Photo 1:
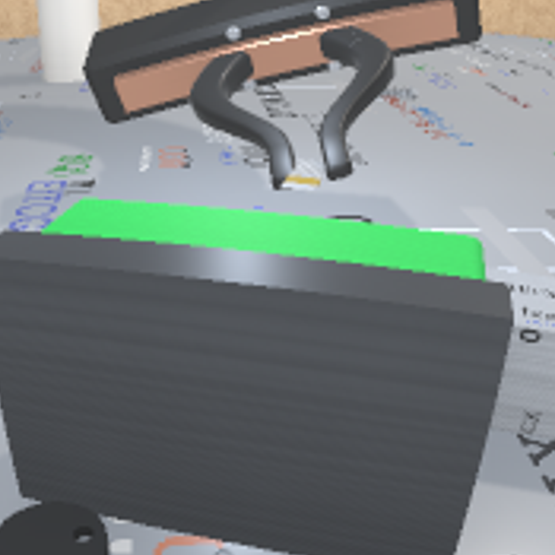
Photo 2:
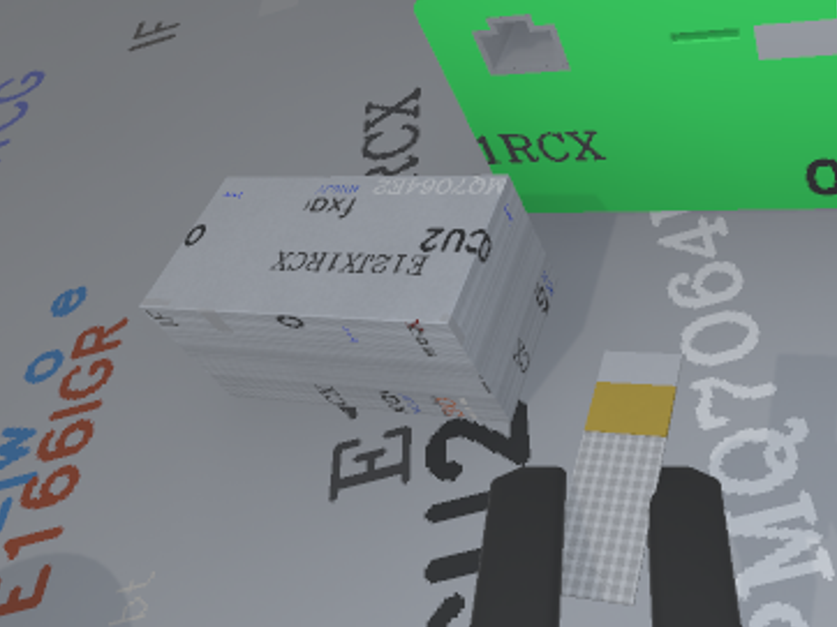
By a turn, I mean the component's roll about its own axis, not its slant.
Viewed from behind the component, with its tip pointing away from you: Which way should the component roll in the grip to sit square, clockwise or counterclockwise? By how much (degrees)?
16° clockwise
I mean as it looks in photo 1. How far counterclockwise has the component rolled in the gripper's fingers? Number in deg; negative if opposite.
-16
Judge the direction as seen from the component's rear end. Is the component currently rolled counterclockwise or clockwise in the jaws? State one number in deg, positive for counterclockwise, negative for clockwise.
+16
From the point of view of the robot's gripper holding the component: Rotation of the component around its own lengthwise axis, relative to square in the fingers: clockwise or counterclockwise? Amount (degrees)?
16° counterclockwise
